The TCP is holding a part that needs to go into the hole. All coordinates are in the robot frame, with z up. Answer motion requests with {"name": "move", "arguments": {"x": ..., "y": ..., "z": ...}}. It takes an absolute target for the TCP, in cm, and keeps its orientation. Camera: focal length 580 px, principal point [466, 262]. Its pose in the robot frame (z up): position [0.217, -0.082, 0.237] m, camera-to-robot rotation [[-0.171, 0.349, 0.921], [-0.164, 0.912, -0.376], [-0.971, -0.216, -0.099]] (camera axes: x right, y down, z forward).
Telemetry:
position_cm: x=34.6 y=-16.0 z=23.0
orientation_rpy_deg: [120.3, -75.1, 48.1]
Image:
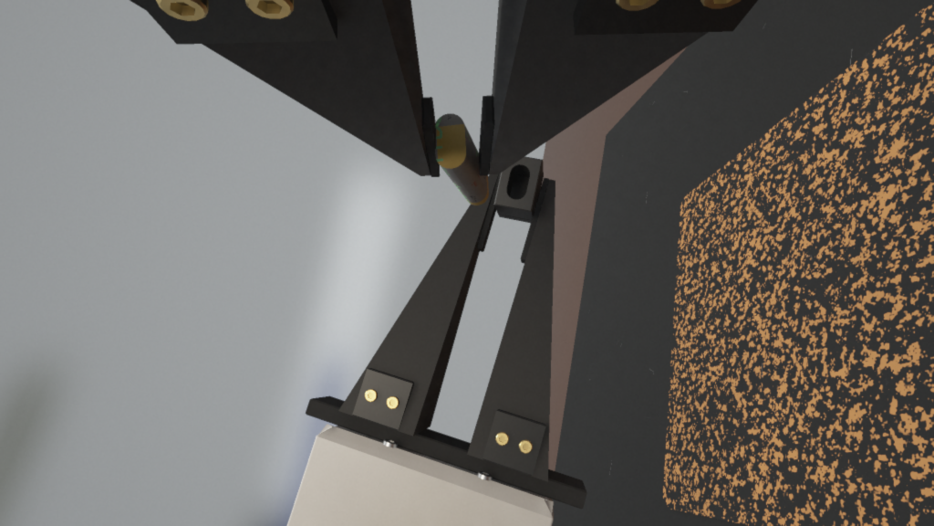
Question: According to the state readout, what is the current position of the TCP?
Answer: x=34.6 y=-16.0 z=23.0
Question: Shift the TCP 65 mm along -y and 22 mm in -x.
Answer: {"name": "move", "arguments": {"x": 32.4, "y": -22.5, "z": 23.0}}
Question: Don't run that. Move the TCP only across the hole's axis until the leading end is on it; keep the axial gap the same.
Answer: {"name": "move", "arguments": {"x": 34.0, "y": -17.1, "z": 22.3}}
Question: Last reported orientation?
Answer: [120.3, -75.1, 48.1]
